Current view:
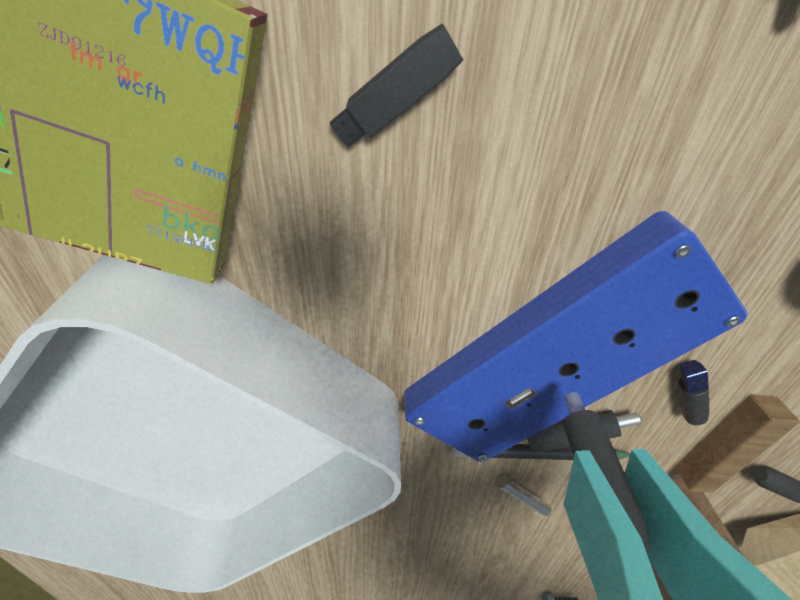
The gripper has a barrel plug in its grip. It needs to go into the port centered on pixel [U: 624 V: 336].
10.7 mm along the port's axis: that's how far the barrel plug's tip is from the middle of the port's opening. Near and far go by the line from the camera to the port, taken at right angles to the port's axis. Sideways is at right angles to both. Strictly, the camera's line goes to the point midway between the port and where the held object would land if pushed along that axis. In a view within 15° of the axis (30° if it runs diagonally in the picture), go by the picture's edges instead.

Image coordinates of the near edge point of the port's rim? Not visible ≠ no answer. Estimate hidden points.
(621, 331)

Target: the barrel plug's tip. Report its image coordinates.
(570, 395)

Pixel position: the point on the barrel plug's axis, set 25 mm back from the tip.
(595, 458)

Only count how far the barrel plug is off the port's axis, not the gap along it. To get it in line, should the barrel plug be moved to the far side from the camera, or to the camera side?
To the camera side, 5.0 mm.

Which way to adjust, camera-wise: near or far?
Near.

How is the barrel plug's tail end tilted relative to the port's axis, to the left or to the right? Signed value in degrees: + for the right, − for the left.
-2.2

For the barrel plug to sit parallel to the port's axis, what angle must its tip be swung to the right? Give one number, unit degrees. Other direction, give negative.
-2.2

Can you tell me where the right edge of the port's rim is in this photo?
(632, 333)

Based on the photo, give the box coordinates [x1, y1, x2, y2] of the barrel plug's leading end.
[565, 391, 576, 398]

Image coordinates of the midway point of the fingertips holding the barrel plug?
(603, 478)

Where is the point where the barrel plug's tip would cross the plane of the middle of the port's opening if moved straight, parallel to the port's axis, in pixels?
(560, 373)

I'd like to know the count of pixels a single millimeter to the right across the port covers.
3.0

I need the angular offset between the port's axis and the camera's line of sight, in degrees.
51.0 degrees

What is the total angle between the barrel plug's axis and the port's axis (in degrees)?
2.2 degrees
